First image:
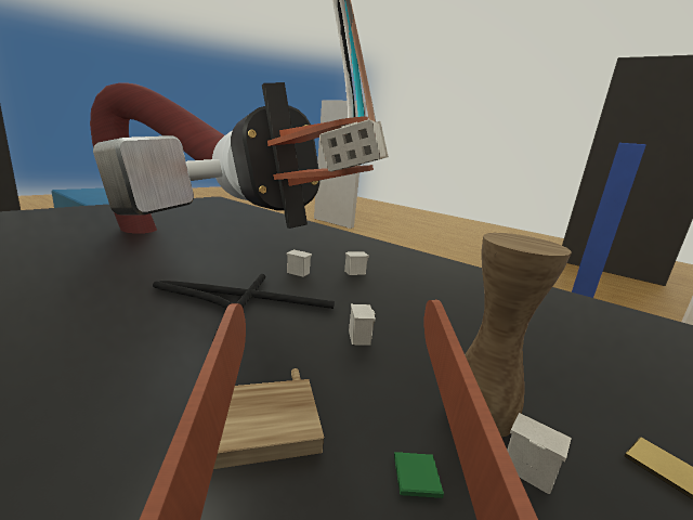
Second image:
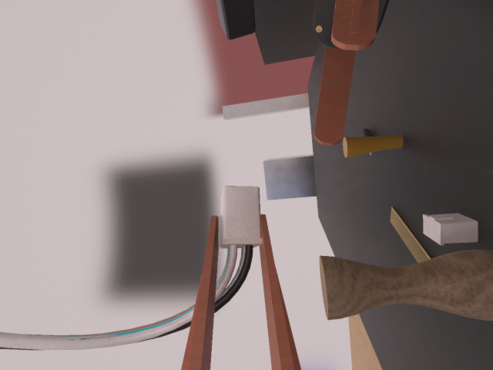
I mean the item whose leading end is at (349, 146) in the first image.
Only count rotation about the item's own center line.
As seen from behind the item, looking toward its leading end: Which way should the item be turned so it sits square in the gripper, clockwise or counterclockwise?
counterclockwise
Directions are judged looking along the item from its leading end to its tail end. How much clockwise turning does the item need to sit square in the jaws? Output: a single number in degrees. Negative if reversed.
+7
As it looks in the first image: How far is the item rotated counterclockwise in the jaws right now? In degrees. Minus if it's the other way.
+7
